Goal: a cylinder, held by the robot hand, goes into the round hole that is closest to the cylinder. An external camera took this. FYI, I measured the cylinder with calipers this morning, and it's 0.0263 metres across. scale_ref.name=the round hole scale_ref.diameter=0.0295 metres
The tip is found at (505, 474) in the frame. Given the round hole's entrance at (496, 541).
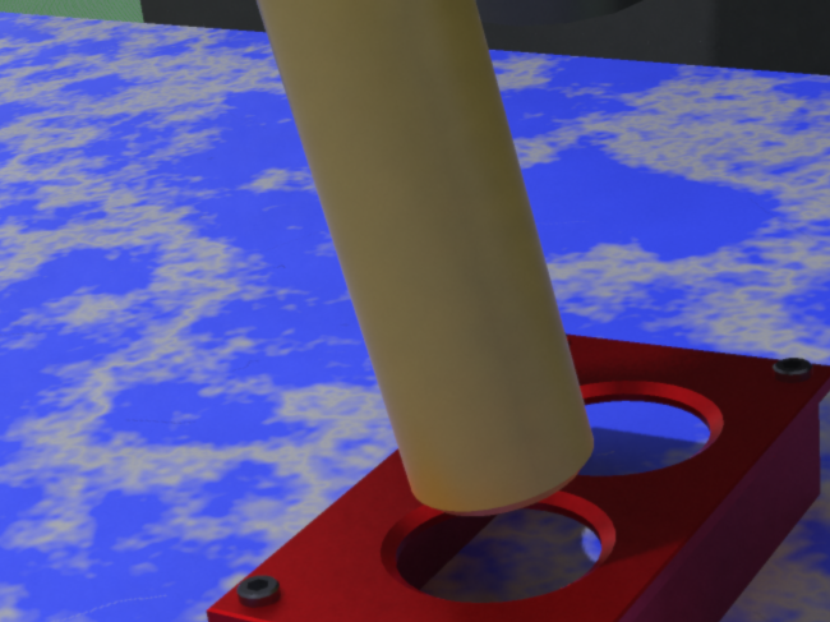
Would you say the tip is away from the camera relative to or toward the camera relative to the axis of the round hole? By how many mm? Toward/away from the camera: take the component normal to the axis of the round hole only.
0.5 mm away
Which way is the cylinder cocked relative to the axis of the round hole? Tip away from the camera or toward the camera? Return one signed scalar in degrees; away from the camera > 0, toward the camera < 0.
-1
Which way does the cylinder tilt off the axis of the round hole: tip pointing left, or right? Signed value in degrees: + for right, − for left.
+10
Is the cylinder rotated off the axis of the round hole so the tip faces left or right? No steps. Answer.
right
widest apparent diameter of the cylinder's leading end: 159 px
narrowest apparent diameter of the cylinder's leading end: 70 px
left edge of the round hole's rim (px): (394, 551)
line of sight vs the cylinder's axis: 64°
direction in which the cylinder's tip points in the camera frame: [0.30, 0.87, 0.40]
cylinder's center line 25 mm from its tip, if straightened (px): (488, 310)
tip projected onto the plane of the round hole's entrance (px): (511, 538)
